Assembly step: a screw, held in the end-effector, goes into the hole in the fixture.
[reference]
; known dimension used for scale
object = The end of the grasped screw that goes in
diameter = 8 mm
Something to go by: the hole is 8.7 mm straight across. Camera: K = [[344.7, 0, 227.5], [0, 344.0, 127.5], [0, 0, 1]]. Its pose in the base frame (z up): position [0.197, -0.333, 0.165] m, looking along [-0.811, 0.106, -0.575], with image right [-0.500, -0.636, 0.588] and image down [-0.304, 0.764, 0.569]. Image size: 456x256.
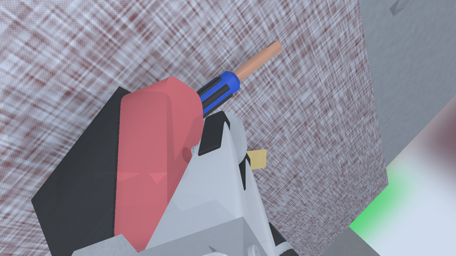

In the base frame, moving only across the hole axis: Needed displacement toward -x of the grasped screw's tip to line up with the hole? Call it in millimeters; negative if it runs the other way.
2.4

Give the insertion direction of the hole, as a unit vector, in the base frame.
[0.00, 0.79, -0.61]

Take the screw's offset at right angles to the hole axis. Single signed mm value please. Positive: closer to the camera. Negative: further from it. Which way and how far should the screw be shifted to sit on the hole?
-2.8

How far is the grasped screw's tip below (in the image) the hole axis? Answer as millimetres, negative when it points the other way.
0.5

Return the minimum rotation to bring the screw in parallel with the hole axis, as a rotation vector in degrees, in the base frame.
[-6, -3, -4]

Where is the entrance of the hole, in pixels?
(187, 155)

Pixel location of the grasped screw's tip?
(196, 153)

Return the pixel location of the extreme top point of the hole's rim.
(185, 147)

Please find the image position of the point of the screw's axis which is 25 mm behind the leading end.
(236, 135)

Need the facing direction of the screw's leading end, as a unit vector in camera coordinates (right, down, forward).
[-0.81, 0.37, 0.46]

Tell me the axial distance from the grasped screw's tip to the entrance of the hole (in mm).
7.3 mm

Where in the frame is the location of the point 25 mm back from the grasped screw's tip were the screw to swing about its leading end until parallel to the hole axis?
(239, 141)

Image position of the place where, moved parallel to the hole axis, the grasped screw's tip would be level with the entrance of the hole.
(184, 156)
